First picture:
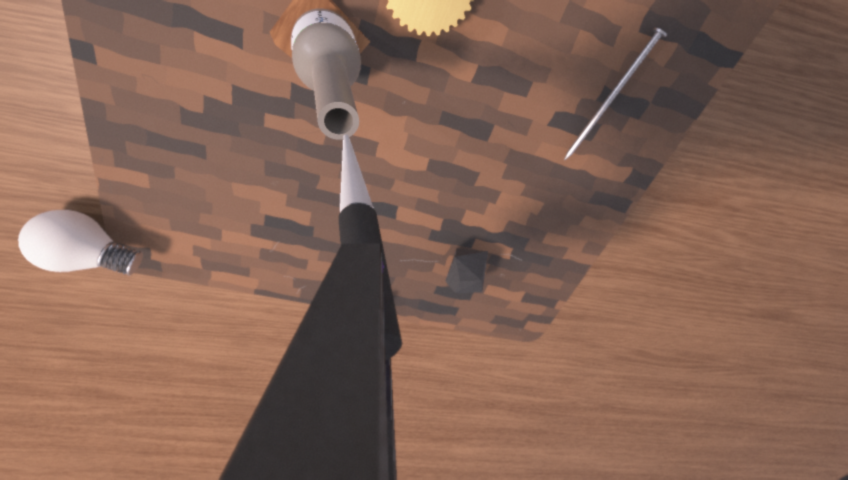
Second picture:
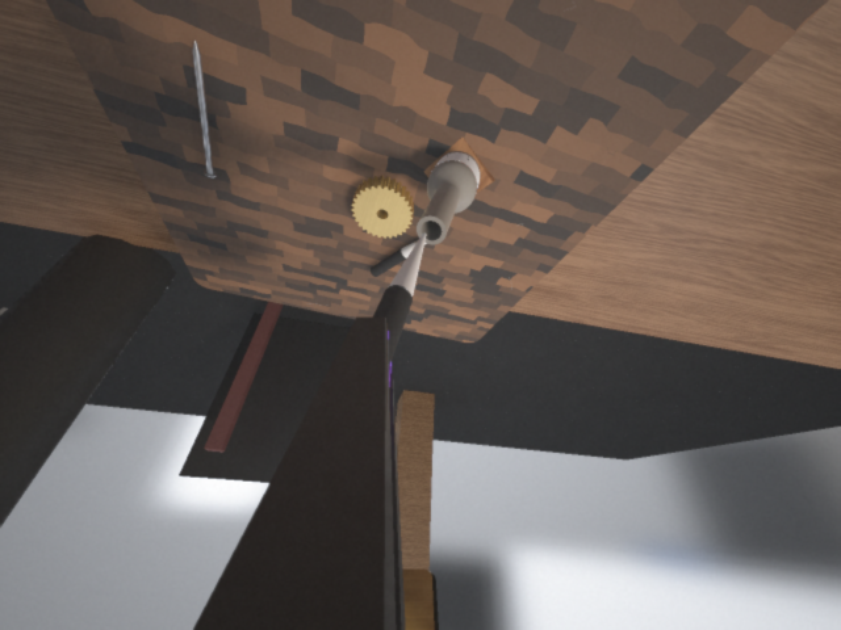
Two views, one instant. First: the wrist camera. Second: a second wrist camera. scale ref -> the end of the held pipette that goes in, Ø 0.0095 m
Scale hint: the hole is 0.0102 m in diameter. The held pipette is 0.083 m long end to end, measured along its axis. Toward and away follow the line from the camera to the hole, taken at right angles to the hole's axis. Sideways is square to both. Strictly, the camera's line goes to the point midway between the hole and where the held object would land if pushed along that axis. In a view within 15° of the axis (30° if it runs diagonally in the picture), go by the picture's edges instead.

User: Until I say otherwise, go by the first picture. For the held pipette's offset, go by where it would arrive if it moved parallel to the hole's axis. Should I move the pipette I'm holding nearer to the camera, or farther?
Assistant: I should move it nearer.
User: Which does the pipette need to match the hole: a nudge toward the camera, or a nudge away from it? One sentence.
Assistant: It needs a nudge toward the camera.
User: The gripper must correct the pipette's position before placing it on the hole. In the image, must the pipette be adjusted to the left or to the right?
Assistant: To the left
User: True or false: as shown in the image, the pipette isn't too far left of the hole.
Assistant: True
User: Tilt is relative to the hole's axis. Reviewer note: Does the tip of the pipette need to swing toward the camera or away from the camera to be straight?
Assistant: The tip needs to swing 1.6° toward the camera.
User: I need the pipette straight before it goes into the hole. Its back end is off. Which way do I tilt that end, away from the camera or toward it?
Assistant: Away from the camera.
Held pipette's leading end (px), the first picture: [346, 136]
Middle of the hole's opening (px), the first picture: [338, 121]
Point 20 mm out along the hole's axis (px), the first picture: [344, 152]
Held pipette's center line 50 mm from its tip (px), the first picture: [360, 235]
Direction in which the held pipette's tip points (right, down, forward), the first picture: [-0.22, -0.70, 0.68]
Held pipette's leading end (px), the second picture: [424, 234]
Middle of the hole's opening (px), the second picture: [431, 230]
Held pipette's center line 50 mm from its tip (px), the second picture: [393, 310]
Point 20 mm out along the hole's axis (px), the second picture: [420, 252]
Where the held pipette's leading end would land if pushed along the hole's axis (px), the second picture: [428, 226]
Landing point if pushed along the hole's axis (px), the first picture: [343, 125]
